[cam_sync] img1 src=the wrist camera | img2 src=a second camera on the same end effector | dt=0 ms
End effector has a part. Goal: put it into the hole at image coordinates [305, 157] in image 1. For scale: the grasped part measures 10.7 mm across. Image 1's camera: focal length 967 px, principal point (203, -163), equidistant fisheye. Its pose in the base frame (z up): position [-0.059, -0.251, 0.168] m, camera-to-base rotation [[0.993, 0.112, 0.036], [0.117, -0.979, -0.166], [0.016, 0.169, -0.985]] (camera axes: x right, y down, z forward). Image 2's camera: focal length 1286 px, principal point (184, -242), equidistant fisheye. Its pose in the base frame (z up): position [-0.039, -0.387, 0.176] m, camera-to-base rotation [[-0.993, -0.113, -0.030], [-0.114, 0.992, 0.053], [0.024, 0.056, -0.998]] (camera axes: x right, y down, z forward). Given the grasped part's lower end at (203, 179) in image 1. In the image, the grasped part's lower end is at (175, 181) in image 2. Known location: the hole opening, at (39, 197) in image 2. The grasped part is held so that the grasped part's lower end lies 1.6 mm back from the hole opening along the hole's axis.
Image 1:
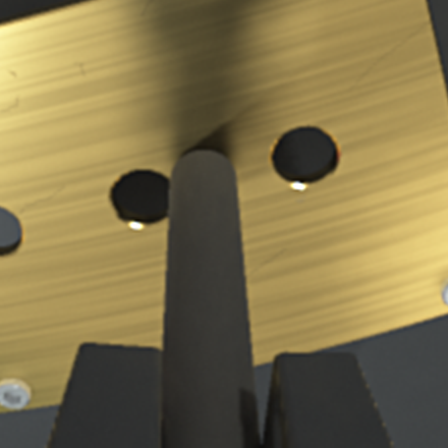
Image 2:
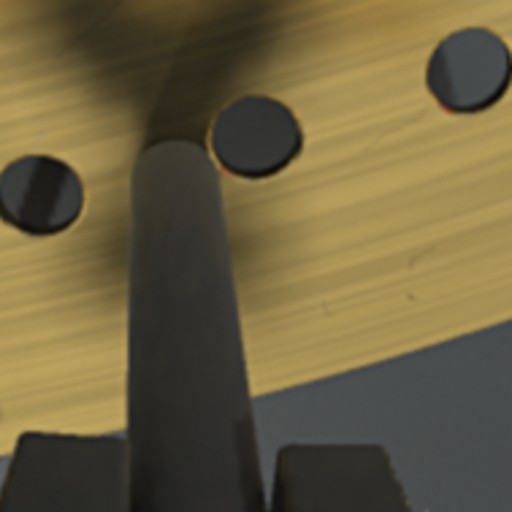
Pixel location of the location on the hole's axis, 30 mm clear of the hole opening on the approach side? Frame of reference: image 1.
(329, 261)
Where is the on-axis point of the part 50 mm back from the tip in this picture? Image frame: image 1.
(207, 374)
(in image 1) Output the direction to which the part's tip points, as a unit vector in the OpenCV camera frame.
[-0.01, -0.13, 0.99]
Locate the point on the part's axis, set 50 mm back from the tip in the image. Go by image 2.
(189, 421)
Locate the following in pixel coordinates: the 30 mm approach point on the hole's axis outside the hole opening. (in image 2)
(15, 311)
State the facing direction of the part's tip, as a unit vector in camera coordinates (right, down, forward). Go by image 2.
[-0.03, -0.10, 0.99]
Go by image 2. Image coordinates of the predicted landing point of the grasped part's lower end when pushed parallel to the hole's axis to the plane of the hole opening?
(174, 176)
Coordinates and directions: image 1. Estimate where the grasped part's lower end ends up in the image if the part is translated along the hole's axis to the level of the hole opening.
(203, 174)
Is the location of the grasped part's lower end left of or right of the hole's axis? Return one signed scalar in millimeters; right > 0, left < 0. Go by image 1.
-16.6
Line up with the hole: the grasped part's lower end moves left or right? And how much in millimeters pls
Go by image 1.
Right, 16.6 mm
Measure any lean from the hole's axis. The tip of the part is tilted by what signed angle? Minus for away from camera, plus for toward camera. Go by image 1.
-3°
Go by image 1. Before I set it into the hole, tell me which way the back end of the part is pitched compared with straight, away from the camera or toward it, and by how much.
Toward the camera by 3°
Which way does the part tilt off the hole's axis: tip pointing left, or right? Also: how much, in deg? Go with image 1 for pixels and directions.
0°
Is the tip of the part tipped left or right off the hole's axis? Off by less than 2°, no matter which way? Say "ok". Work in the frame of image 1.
ok
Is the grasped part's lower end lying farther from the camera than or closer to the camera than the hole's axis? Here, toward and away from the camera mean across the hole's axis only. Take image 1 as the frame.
Farther
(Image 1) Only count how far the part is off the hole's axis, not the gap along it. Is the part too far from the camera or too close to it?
Too far from the camera, by 0.7 mm.
